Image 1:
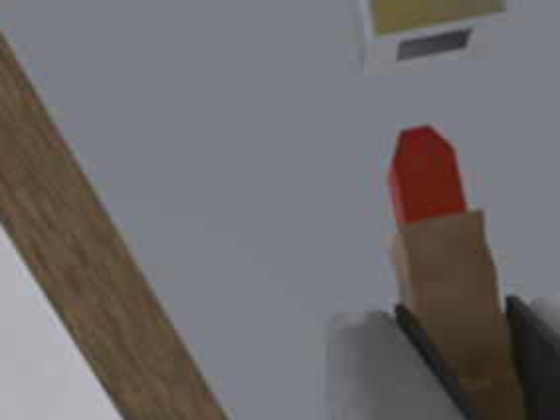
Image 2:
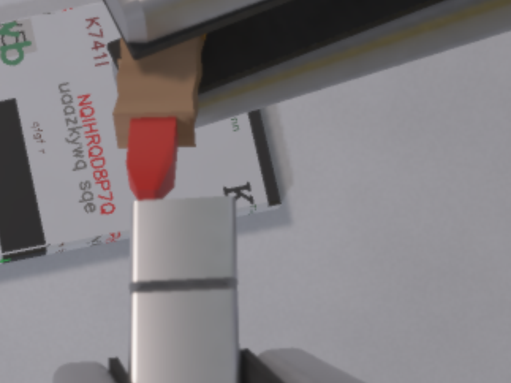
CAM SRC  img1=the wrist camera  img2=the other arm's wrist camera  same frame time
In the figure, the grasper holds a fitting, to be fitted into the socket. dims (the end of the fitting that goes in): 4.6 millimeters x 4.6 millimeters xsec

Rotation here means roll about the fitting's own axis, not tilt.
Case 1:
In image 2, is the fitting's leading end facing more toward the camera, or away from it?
Toward
